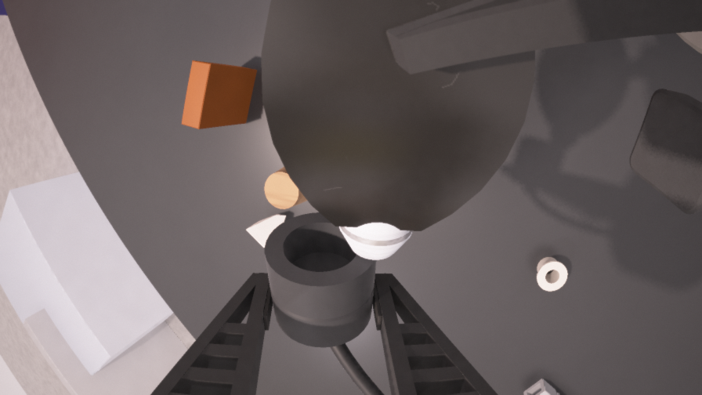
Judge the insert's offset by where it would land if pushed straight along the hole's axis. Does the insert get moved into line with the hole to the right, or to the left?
left
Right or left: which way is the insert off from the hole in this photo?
It's off to the right.
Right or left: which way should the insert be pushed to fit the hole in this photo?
It should be pushed to the left.
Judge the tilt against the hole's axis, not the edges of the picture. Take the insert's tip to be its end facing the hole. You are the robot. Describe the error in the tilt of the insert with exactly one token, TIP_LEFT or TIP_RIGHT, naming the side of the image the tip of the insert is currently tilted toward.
TIP_LEFT
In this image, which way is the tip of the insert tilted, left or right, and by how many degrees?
Left, 2 degrees
